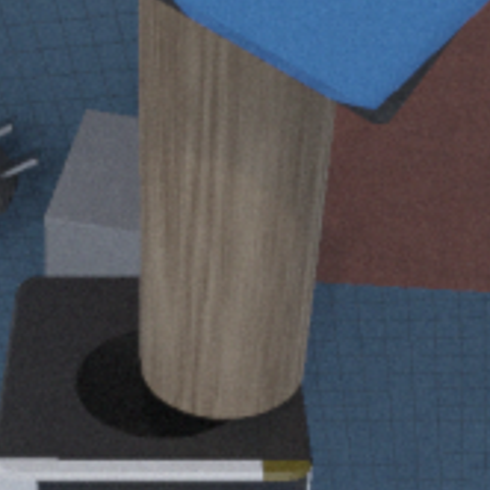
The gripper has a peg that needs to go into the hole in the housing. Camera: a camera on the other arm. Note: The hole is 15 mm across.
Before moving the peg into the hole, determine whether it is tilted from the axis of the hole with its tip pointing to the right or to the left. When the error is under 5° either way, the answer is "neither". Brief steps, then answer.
Tip at [221, 372]
20 mm back along its center line: [233, 165]
If it were straight, that would be at [233, 161]
The difference has a component of 0.2 px to the left
At about 13.52 px/mm, that's 0.2 / 13.52 = 0.0 mm
Its rear end leans asin(0.0 / 20) = 0° that way
Answer: neither
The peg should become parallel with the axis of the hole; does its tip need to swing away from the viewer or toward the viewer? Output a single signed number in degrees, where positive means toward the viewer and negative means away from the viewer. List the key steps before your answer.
If it were straight, the peg would be seen about 52° from end-on
It's seen about 50° from end-on
Its rear end leans 52 - 50 = 2° toward the viewer, so its tip points away from the viewer
Answer: 2
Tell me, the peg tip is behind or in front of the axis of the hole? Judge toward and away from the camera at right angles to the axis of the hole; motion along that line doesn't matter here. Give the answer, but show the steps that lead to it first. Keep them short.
Tip at [221, 372], hole at [163, 380]
Gap along the axis ≈ 0.4 mm
Pushed straight in, it lands at [221, 375]
Its miss has a component of 6.5 px away from the viewer
Scale that way ≈ 7.31 px/mm
Offset = 6.5 / 7.31 = 0.9 mm
Answer: Behind
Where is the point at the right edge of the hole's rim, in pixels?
[250, 383]
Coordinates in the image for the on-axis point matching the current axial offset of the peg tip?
[163, 377]
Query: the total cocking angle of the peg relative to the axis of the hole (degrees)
2
